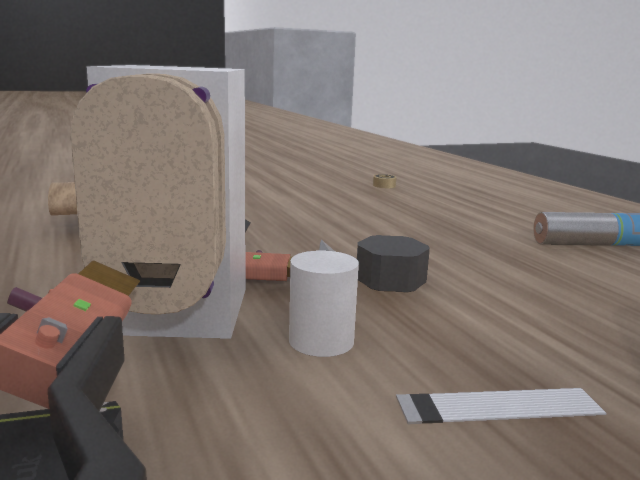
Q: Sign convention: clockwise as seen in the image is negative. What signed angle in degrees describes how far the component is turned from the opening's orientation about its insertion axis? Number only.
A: -24
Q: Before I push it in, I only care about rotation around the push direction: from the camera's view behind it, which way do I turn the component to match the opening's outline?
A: Counterclockwise
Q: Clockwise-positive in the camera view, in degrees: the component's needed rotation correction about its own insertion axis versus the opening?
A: -24°
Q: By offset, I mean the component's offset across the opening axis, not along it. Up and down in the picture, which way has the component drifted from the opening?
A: Up
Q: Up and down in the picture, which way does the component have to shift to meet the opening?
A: Down
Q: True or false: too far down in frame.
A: False
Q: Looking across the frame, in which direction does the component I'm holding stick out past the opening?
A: To the left.
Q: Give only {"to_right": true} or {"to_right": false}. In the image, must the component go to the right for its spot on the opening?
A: {"to_right": true}
